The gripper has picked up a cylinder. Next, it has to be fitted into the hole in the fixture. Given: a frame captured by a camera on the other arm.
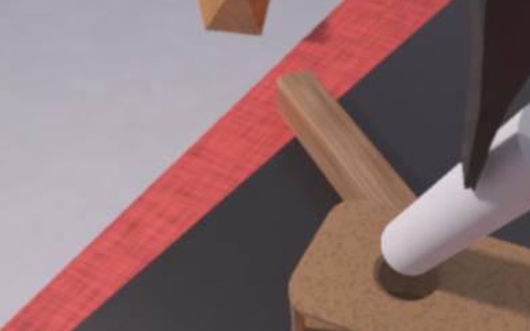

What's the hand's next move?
Swing the cylinder's tail end 20.8° to the left and 20.1° further from the camera, pivoting on its bottom. Move the cylinder 1.4 mm to the right and 5.8 mm nearer to the camera. Then push it straight in.
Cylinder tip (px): (409, 246)
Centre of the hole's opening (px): (409, 273)
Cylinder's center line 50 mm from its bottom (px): (476, 198)
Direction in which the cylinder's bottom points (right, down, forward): [-0.31, 0.22, 0.93]
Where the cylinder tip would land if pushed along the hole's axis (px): (407, 261)
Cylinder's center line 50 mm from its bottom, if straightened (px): (424, 139)
